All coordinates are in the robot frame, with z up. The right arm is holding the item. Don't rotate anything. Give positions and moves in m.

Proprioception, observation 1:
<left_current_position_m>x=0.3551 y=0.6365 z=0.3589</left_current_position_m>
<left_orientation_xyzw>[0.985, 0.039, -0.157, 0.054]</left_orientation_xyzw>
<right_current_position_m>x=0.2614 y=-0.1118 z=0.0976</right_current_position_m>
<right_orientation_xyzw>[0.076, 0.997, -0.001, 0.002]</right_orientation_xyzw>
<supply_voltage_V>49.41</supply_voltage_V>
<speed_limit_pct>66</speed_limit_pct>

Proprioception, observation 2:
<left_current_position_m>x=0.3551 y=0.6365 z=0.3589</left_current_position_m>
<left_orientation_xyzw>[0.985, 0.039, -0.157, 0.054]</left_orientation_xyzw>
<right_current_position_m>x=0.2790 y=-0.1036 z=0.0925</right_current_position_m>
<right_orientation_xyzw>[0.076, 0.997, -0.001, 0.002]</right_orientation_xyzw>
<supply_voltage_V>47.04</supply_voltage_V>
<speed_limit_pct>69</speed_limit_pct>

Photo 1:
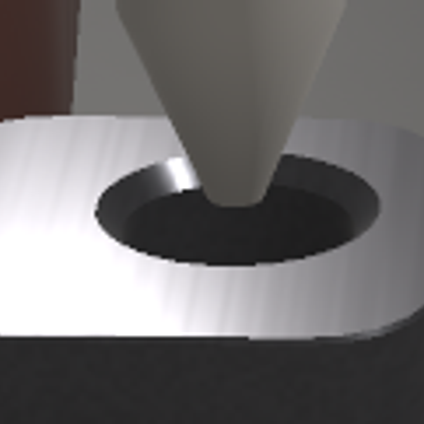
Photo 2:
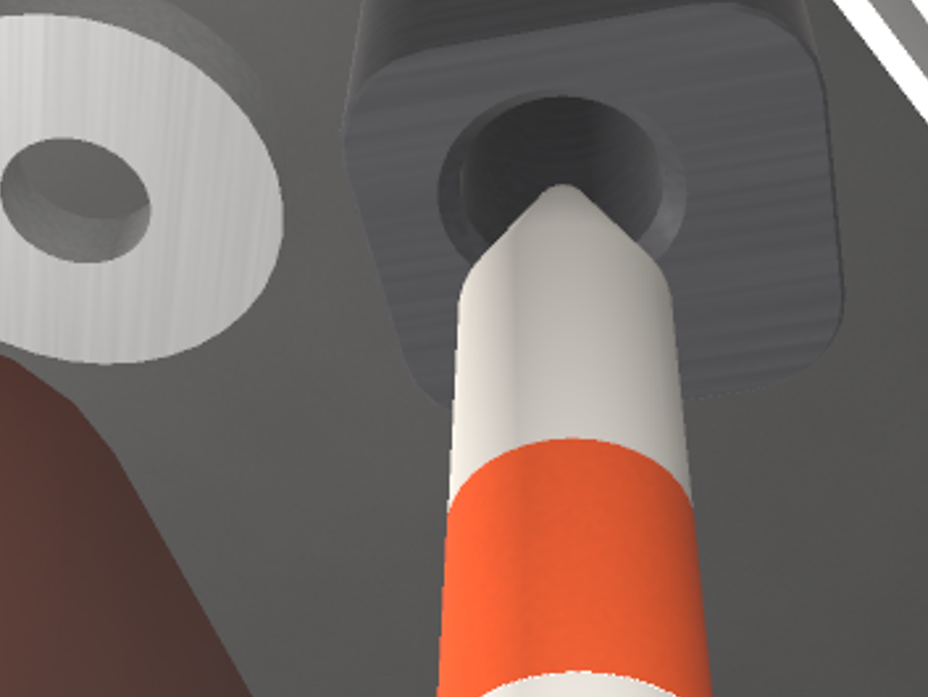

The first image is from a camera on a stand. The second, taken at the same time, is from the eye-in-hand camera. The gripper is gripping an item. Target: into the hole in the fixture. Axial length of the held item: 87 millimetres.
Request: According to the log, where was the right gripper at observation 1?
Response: x=0.2614 y=-0.1118 z=0.0976
